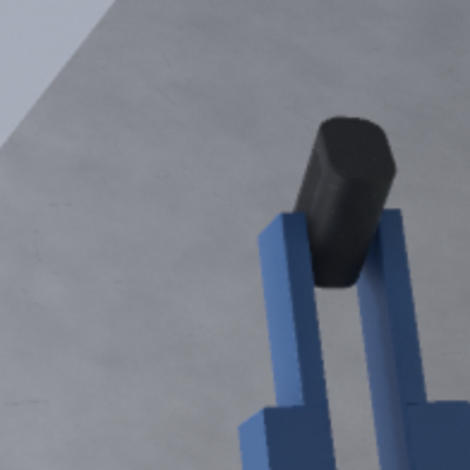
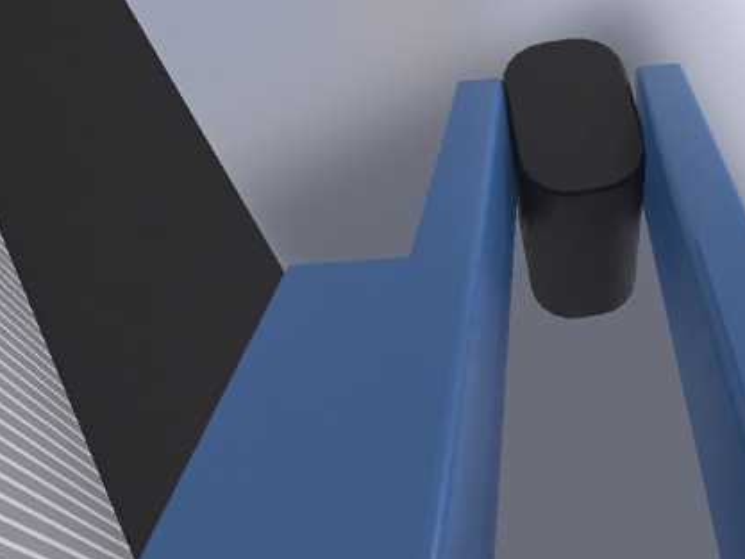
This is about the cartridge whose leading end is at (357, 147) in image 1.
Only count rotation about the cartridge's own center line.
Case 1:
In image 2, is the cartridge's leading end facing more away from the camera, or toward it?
away
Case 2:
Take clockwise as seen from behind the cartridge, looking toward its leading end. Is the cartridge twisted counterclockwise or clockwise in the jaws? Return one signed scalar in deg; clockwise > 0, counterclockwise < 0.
-7
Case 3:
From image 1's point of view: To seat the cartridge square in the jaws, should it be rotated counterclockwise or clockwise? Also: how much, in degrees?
counterclockwise, 7°
